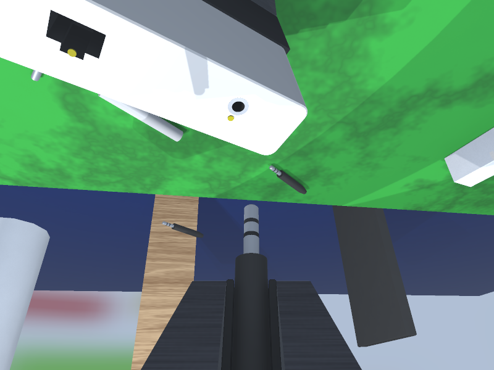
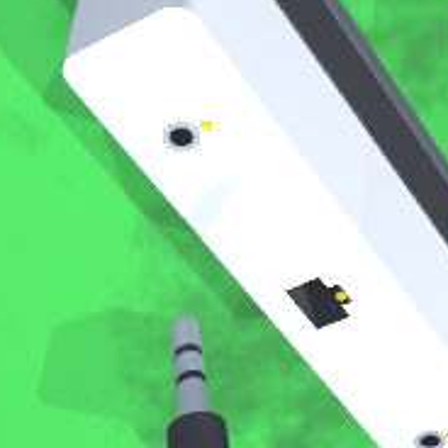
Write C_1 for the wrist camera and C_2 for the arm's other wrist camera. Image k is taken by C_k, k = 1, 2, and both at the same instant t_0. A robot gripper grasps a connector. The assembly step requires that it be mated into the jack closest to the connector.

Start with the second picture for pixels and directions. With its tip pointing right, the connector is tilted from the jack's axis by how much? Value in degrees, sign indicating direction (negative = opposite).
-8
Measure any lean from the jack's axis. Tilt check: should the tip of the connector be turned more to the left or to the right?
right
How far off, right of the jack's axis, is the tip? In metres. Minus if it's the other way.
0.0017
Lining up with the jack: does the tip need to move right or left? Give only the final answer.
Left
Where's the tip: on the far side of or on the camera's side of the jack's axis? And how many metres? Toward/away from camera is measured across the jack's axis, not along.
Camera's side, 0.0024 m
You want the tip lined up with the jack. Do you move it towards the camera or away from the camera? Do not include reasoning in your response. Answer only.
Away
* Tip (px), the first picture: (251, 206)
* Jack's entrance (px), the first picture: (238, 106)
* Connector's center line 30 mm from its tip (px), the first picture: (251, 338)
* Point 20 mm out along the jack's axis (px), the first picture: (245, 151)
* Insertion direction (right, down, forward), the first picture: [-0.13, -0.76, 0.64]
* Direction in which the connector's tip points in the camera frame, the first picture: [0.00, -0.79, 0.61]
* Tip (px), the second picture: (184, 323)
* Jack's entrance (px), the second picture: (181, 136)
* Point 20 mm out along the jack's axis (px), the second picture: (176, 234)
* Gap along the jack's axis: 0.0365 m
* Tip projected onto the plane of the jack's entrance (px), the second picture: (192, 125)
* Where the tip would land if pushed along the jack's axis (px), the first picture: (236, 114)
